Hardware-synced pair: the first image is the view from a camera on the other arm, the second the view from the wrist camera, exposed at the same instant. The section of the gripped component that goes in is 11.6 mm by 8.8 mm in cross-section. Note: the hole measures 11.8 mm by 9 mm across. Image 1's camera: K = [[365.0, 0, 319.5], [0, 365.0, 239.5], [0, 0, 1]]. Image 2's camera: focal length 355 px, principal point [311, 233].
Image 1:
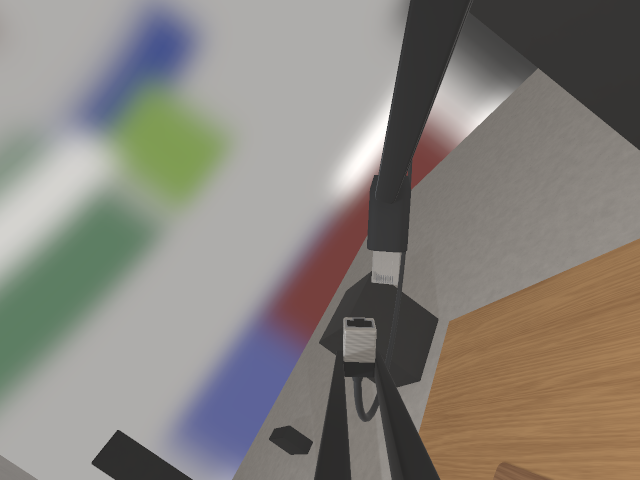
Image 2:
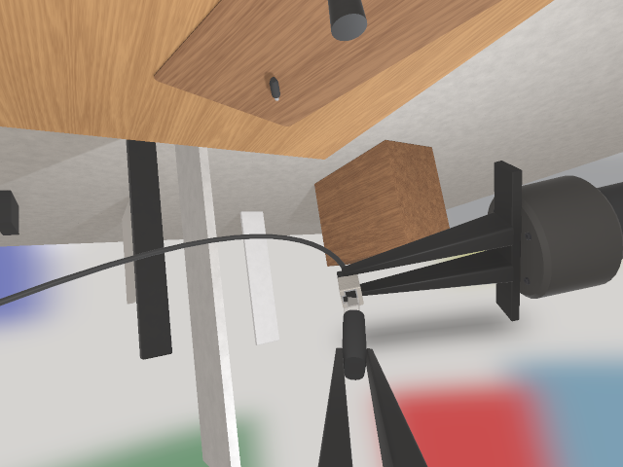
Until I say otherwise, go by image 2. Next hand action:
Swing the gripped component's back end 6° to the right, pivoting on its tip. Twist it 13° anticlockwise, as seen from its back end. Move the gripped component 10.8 mm further from the camera. Then slide it straight in.
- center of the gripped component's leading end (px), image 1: [384, 282]
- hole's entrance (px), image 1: [359, 323]
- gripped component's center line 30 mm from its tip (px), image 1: [388, 216]
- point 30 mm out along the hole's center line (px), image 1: [362, 262]
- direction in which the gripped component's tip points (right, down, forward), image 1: [-0.03, 0.99, 0.13]
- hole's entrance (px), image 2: [351, 298]
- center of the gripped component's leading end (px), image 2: [353, 305]
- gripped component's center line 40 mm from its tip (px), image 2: [354, 355]
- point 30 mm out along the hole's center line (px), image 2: [357, 329]
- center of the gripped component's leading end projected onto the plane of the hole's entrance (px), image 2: [349, 284]
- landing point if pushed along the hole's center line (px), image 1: [382, 324]
